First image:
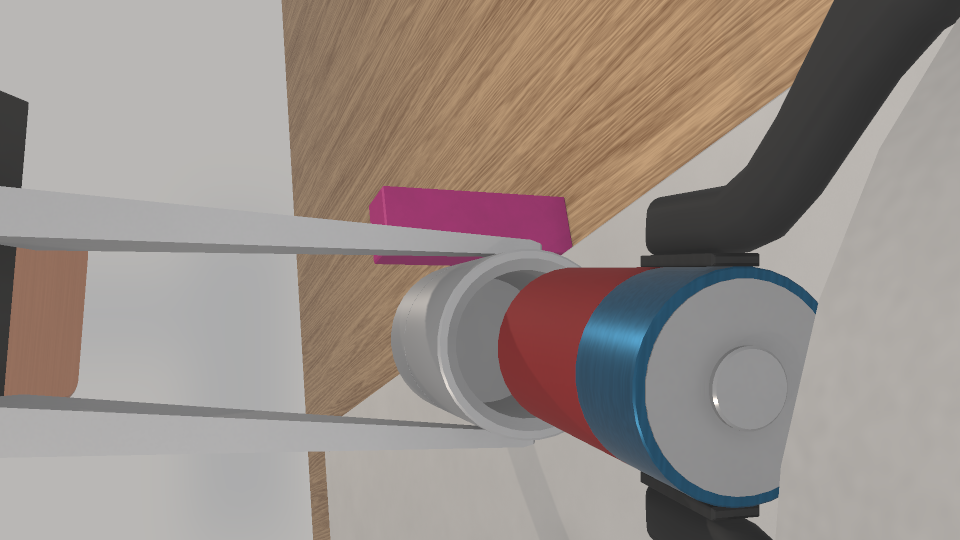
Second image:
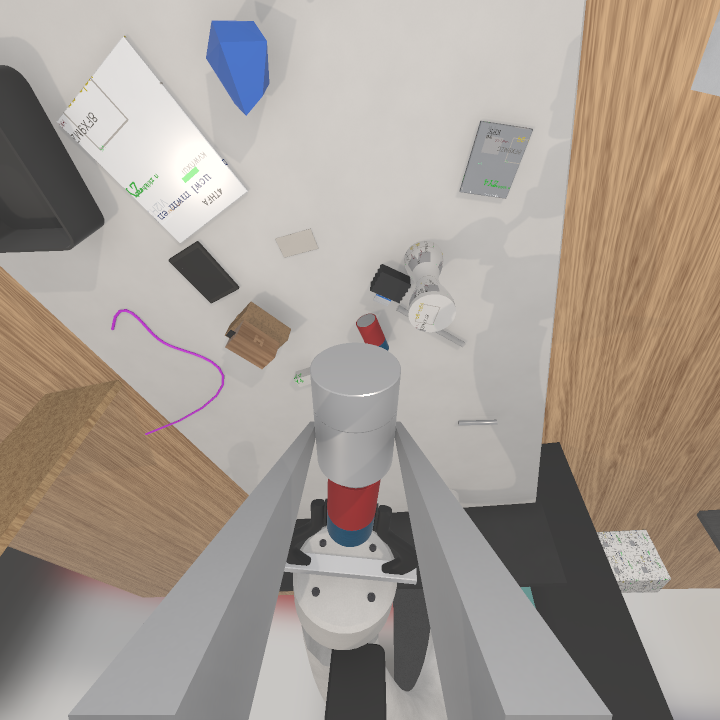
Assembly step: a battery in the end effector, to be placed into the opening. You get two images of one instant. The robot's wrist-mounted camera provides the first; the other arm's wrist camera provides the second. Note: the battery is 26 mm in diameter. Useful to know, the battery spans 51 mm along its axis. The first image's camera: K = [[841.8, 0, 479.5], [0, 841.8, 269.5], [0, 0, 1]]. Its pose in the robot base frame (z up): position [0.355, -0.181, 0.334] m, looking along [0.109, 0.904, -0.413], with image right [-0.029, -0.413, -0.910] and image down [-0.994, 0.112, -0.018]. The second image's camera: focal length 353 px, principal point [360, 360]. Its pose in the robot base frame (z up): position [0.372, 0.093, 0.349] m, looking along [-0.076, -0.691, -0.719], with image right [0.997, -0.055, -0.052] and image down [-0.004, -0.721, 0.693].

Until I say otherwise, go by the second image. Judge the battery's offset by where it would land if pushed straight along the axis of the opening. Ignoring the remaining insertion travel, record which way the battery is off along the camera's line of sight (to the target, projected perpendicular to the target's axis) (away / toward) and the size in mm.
Away, 3.2 mm
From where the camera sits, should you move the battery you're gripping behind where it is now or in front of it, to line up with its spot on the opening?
In front
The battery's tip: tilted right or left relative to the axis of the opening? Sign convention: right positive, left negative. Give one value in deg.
3
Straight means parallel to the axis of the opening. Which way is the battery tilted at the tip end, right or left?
Right
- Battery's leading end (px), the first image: [572, 346]
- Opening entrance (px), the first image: [531, 344]
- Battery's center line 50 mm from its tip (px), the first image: [745, 387]
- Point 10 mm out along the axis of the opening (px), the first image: [550, 345]
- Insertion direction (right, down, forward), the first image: [-0.26, 0.06, 0.96]
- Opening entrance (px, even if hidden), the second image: [355, 455]
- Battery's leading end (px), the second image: [355, 466]
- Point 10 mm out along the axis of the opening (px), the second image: [355, 469]
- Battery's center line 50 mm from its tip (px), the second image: [349, 524]
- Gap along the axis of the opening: 11.9 mm
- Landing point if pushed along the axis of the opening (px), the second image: [355, 450]
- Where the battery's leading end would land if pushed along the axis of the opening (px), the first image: [548, 344]
